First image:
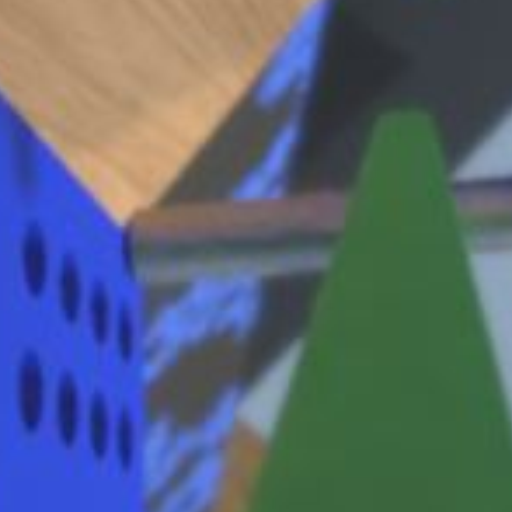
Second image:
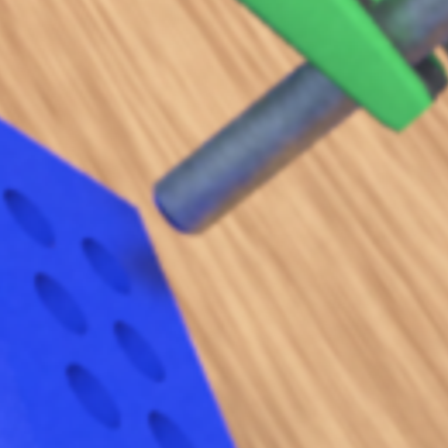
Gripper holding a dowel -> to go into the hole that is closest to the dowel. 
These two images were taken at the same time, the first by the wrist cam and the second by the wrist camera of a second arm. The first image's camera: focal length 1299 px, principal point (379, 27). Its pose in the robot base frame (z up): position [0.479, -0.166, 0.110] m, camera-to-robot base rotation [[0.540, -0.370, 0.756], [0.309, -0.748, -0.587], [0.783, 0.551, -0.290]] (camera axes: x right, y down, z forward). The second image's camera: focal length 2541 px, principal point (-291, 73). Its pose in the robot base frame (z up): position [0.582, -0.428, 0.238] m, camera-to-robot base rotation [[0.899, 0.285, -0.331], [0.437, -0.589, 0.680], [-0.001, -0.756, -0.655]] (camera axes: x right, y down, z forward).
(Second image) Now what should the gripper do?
It's lined up and straight, so push it straight in.
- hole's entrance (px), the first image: (35, 257)
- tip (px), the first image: (128, 249)
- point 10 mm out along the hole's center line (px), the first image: (149, 247)
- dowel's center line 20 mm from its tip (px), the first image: (357, 227)
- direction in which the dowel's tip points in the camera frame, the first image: [-1.00, 0.10, 0.02]
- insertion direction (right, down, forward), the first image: [-1.00, 0.10, 0.02]
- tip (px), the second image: (170, 214)
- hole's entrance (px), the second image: (106, 266)
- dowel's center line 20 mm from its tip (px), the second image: (333, 83)
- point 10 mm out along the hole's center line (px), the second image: (184, 203)
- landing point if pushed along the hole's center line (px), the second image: (106, 265)
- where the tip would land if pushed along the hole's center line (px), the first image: (34, 257)
